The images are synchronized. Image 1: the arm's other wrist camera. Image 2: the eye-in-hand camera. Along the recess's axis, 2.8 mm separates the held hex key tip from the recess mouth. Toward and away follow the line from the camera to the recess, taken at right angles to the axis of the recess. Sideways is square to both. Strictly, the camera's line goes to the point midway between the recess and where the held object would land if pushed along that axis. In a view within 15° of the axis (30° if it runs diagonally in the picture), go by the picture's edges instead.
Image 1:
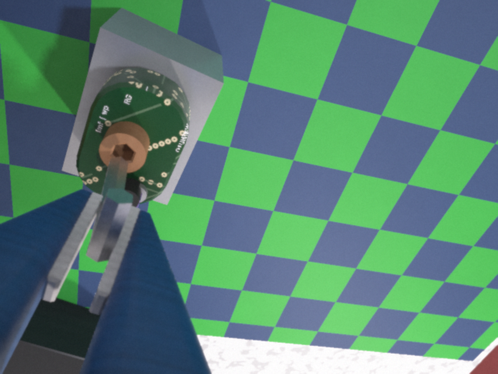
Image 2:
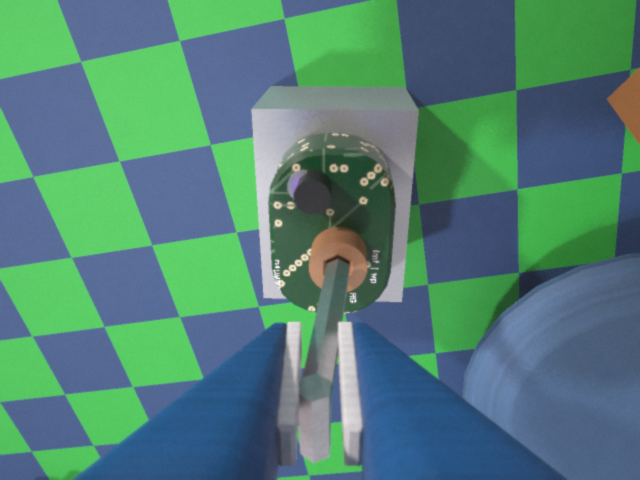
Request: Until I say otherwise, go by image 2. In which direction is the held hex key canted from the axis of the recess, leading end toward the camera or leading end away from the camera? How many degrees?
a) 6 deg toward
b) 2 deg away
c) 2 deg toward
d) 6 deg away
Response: a
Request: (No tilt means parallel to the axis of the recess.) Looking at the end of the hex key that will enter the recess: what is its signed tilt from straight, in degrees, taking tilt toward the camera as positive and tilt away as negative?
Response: 6°
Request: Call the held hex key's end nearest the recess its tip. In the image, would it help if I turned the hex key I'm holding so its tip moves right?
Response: No
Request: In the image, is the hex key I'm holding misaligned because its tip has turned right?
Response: Yes
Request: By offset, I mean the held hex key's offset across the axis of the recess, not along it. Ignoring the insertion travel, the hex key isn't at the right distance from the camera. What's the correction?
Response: Move it farther from the camera.
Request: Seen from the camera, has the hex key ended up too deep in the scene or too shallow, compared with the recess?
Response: Too shallow
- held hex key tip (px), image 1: (118, 164)
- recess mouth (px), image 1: (122, 153)
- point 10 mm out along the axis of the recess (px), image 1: (114, 175)
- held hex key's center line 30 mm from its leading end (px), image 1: (103, 240)
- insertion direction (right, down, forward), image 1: [-0.08, -0.57, 0.82]
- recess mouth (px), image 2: (337, 268)
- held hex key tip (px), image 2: (338, 268)
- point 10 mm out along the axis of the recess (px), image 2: (336, 296)
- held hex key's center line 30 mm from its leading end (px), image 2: (315, 394)
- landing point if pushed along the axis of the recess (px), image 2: (338, 261)
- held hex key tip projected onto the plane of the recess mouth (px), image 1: (120, 158)
